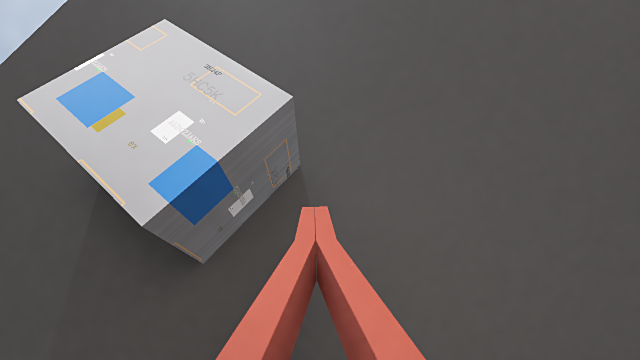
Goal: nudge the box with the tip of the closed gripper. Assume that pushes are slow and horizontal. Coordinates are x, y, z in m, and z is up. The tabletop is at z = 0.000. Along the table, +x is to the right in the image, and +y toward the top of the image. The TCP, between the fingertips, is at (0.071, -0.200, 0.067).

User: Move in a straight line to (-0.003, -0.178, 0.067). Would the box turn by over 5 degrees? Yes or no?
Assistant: Yes

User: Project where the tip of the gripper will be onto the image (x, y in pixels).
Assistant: (173, 185)

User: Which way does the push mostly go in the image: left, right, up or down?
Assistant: left

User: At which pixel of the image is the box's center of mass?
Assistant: (183, 138)

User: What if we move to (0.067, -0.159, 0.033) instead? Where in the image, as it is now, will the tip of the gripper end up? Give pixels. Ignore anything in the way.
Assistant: (309, 183)

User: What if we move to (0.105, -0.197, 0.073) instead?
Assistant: (387, 214)
